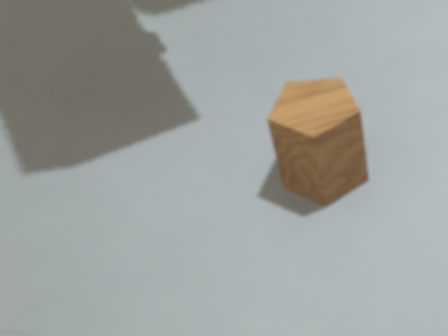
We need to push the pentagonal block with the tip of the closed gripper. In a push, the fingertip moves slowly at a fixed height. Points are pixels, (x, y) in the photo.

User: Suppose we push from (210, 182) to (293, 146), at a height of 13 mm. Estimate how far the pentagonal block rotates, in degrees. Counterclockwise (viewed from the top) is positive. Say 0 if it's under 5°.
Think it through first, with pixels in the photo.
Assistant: In the photo, it goes mostly right.
The center of mass is at (320, 141). Projected to the push's height, it's at (322, 152).
The push's line passes above the center of mass.
Pushing right, above the center of mass, turns it clockwise.
Answer: -18
